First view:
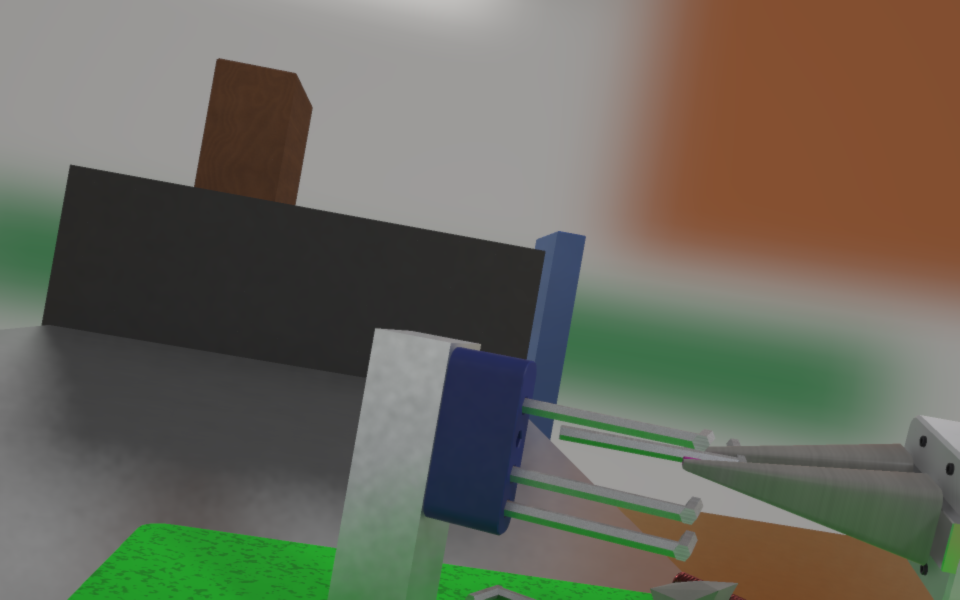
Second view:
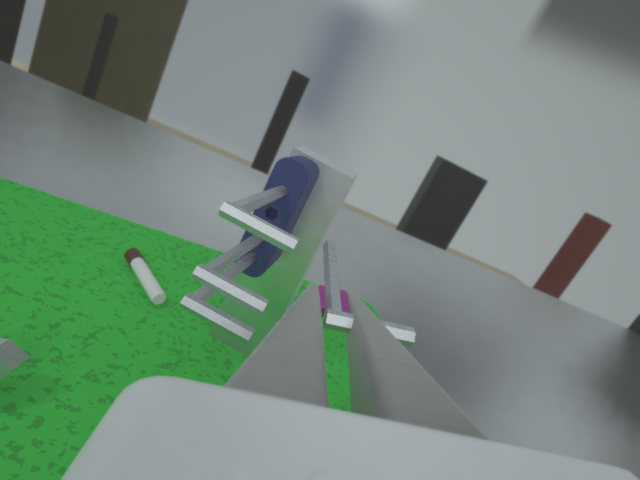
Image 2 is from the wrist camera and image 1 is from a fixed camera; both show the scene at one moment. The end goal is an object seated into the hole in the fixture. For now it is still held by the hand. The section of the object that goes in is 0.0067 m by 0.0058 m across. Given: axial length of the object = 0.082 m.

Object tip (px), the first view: (559, 432)
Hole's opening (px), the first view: (519, 439)
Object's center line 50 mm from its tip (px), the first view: (673, 453)
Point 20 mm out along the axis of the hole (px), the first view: (566, 450)
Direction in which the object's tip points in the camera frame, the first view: [-0.98, -0.17, 0.11]
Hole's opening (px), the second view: (270, 214)
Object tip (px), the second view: (329, 245)
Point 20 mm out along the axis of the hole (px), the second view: (259, 220)
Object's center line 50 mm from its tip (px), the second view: (332, 285)
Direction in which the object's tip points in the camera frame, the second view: [0.00, -0.31, 0.95]
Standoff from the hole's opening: 8.3 mm
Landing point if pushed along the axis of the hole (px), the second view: (331, 241)
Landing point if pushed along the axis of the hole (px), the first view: (541, 428)
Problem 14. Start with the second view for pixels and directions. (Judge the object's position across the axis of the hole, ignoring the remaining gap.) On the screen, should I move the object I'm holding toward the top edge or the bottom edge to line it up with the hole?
top
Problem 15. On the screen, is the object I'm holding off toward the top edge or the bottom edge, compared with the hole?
bottom
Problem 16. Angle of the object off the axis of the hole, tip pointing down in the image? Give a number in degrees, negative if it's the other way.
-5.0
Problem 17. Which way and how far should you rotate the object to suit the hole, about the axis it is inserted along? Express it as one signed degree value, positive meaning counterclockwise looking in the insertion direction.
-11.9°
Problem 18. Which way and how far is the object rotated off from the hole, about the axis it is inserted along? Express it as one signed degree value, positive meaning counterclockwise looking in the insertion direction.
+11.9°
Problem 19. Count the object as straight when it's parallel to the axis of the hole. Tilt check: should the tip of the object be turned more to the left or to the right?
right
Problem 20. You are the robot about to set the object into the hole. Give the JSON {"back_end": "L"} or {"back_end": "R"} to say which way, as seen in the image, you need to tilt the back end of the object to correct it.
{"back_end": "L"}
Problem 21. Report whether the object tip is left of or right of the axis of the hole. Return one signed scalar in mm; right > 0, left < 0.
+33.6
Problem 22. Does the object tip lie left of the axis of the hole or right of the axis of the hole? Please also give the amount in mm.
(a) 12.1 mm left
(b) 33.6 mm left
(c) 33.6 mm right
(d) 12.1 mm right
c
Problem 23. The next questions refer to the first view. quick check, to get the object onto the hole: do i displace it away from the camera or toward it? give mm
toward the camera, 35.9 mm
